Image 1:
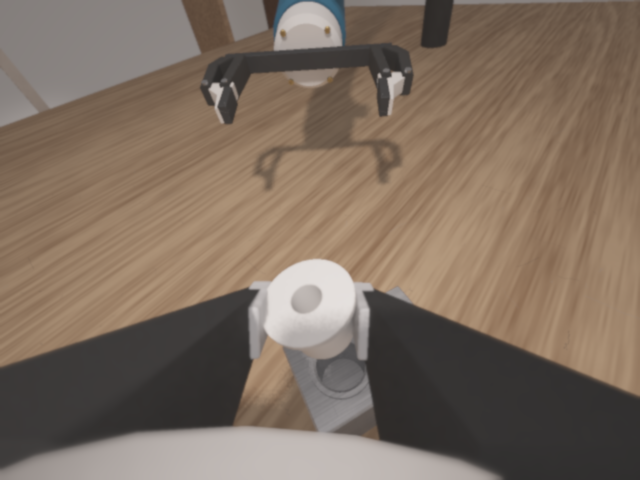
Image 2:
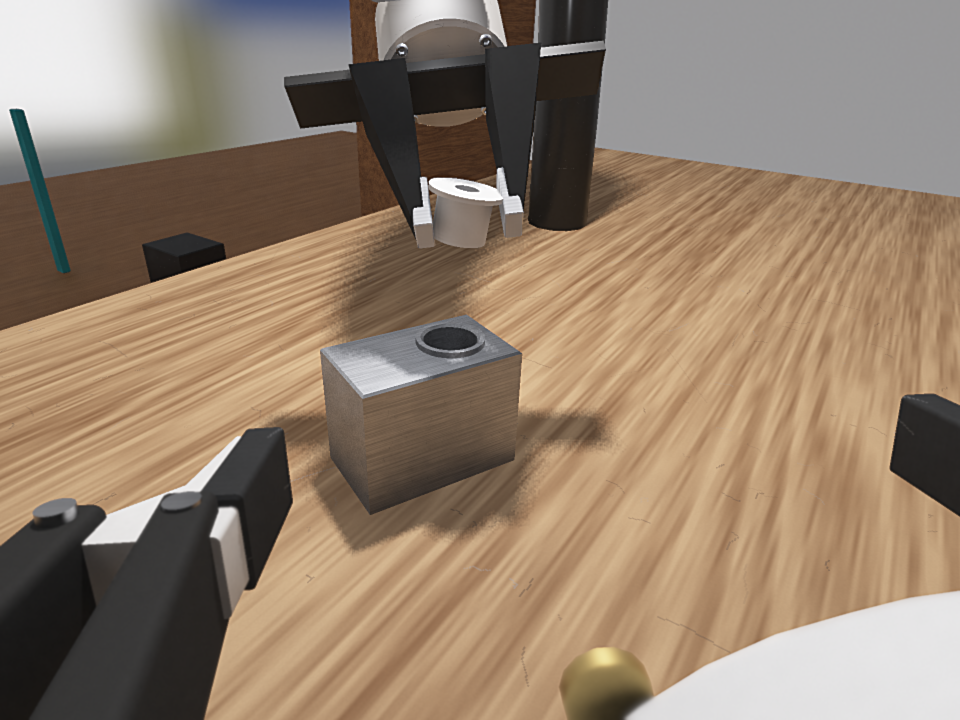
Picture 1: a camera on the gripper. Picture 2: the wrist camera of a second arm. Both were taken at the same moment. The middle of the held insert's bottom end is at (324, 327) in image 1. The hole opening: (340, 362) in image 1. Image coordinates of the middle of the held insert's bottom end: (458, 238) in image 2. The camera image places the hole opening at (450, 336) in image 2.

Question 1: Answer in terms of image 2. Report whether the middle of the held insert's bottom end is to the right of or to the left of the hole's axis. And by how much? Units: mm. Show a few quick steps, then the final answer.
Leading end at (458, 238), hole at (450, 336)
Gap along the axis ≈ 41.7 mm
Pushed straight in, it lands at (456, 334)
Its miss has a component of 6.0 px to the right
Scale that way ≈ 2.38 px/mm
Offset = 6.0 / 2.38 = 2.5 mm
So: right, 2.5 mm
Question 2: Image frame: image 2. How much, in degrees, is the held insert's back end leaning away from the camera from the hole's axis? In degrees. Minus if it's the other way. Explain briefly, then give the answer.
Leading end at (458, 238)
10 mm back along its center line: (462, 213)
If it were straight, that would be at (458, 213)
The difference has a component of 0.1 px further from the camera
At about 0.72 px/mm, that's 0.1 / 0.72 = 0.1 mm
Its back end leans asin(0.1 / 10) = 1° that way, so its leading end points nearer to the camera
So: 1
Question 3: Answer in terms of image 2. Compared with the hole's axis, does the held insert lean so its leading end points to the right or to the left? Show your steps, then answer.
Leading end at (458, 238)
10 mm back along its center line: (462, 213)
If it were straight, that would be at (458, 213)
The difference has a component of 4.1 px to the right
At about 2.61 px/mm, that's 4.1 / 2.61 = 1.6 mm
Its back end leans asin(1.6 / 10) = 9° that way, so its leading end points to the left
So: left
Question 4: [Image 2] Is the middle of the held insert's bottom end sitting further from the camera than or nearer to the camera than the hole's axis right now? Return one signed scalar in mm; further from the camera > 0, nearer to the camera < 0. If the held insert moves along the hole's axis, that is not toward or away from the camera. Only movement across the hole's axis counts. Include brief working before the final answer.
Image 2: leading end at (458, 238), hole at (450, 336)
Image 1: leading end at (324, 327), hole at (340, 362)
Let g be the gap along the axis, d the offset away from image 2's camera, and s the offset to the right in image 2
s ≈ 2.5 mm
In image 2 it looks 38.4 mm out along the axis: 0.89 g + 0.45 d = 38.4
In image 1 it looks 12.0 mm out along the axis: 0.33 g - 0.92 d + 0.22 s = 12.0
Solving: g = 41.8 mm, d = 2.6 mm
So: 2.6
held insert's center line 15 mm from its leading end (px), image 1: (311, 306)
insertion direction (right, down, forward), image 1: [0.12, 0.67, 0.74]
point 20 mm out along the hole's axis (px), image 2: (451, 292)
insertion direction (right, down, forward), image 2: [-0.03, 0.88, 0.48]
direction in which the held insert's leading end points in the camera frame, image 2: [-0.19, 0.87, 0.46]
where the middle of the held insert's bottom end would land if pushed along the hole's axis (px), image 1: (334, 367)
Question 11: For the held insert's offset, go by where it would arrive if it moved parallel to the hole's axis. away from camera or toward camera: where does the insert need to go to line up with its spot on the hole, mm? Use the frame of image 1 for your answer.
away from camera, 1.6 mm
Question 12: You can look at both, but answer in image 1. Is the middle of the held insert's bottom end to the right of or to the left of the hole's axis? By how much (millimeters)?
left, 3.1 mm
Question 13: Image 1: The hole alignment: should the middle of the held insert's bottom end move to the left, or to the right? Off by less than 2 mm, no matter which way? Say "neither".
right
